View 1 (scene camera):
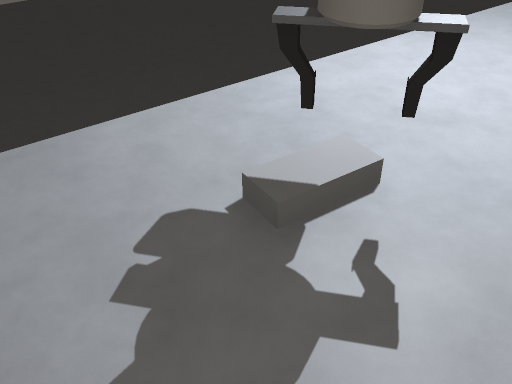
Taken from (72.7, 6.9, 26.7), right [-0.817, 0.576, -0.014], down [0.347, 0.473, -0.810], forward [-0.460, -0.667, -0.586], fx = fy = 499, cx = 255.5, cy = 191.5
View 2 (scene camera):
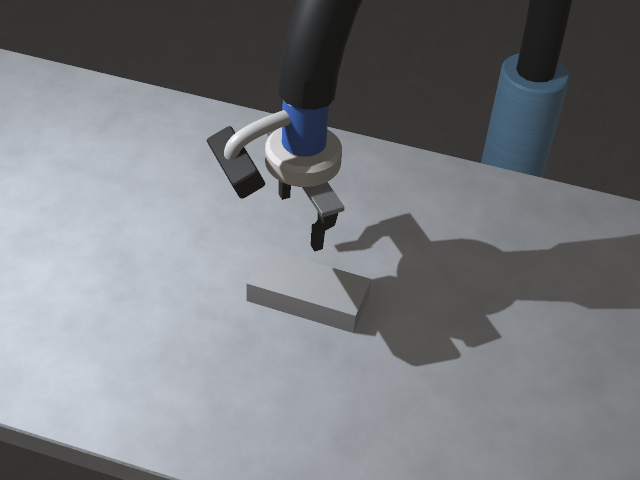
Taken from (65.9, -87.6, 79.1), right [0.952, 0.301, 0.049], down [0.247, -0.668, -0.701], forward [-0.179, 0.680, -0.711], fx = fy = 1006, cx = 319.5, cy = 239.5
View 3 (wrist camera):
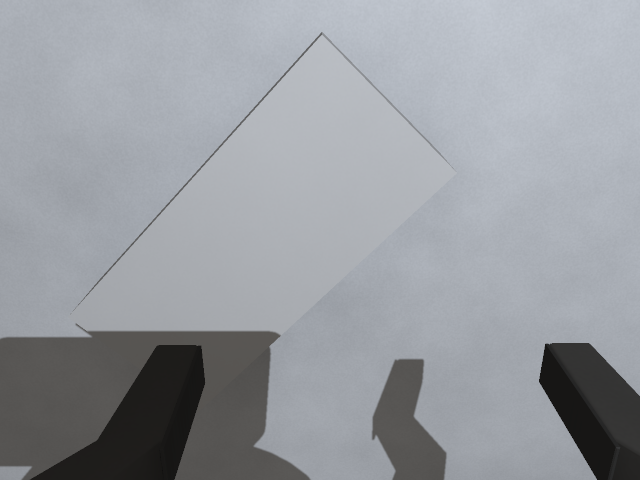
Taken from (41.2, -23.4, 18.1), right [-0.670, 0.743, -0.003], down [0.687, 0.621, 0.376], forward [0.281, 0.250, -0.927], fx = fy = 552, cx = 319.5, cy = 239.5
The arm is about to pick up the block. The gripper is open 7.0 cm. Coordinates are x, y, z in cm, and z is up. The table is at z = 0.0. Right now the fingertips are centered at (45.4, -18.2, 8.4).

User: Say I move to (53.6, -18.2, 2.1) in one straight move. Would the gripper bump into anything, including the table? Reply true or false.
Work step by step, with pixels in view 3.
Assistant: Path of the gripper's tip: (372, 363) to (197, 401)
Height above the table: 8.4 cm to 2.1 cm
Nothing is in the way.
Answer: false
